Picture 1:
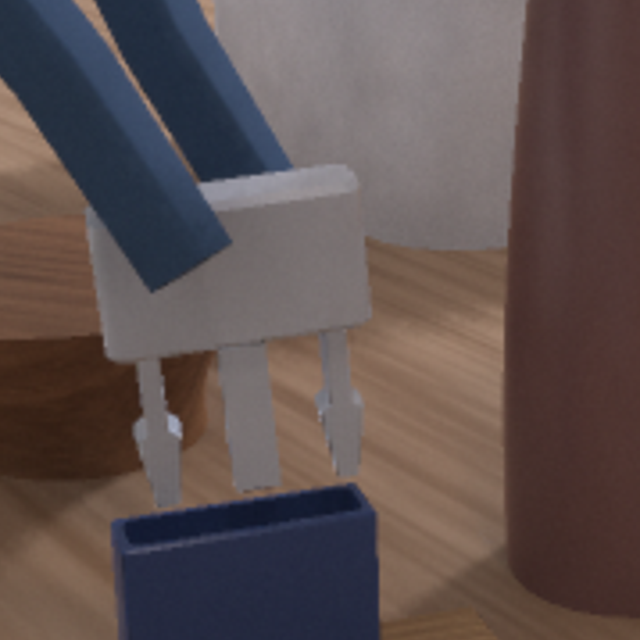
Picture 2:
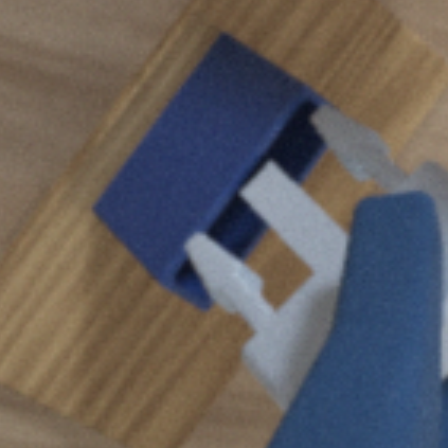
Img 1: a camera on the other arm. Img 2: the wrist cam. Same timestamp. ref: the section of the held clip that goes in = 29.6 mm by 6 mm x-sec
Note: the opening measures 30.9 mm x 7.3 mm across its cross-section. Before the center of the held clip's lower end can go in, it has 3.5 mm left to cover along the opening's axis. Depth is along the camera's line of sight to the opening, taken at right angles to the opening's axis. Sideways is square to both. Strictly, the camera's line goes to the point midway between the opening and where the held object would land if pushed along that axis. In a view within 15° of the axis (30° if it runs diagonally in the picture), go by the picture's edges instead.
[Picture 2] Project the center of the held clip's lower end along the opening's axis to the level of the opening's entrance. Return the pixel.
(254, 177)

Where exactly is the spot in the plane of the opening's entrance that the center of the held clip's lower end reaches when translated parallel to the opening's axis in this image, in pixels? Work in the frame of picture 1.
(257, 504)

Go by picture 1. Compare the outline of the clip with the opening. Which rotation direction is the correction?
Counterclockwise

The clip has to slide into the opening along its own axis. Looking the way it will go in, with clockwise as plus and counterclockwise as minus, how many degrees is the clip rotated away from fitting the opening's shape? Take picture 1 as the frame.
+7°

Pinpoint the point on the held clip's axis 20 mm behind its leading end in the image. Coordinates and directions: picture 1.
(240, 342)

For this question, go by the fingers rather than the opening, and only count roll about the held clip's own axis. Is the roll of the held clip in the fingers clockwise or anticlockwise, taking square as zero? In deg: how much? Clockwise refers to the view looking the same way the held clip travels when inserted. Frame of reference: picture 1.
anticlockwise, 30 degrees

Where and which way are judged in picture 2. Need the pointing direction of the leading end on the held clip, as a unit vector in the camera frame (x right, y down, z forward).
[-0.56, -0.37, 0.74]

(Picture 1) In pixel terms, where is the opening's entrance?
(243, 515)

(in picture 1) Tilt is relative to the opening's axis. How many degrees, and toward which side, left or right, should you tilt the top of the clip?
4 degrees, right

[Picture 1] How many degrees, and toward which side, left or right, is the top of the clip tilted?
4 degrees, left

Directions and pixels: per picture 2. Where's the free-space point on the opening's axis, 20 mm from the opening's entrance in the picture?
(329, 262)

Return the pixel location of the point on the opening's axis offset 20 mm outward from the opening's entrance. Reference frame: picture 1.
(235, 371)

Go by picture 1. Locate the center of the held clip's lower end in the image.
(256, 480)

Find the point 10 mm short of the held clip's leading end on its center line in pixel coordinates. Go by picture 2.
(302, 223)

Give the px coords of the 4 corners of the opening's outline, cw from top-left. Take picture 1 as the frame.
(120, 521), (349, 486), (365, 509), (130, 546)

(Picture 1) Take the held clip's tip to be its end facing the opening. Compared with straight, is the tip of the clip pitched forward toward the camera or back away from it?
The tip is pitched back away from the camera.

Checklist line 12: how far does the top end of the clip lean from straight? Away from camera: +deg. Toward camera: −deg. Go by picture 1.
-5°

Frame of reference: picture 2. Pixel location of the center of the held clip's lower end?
(266, 186)

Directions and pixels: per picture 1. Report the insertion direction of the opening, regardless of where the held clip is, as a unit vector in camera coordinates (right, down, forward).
[0.03, 0.96, 0.28]

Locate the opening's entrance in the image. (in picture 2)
(255, 201)

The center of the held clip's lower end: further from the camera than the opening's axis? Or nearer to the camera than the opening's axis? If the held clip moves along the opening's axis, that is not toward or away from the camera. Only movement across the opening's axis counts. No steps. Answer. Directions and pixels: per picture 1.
further

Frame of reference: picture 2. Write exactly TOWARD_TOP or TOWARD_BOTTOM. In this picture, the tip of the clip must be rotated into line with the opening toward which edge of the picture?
TOWARD_BOTTOM

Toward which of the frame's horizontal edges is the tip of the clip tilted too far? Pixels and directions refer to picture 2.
Toward the top edge

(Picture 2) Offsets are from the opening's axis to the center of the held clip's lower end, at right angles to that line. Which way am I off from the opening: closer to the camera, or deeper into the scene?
Closer to the camera.
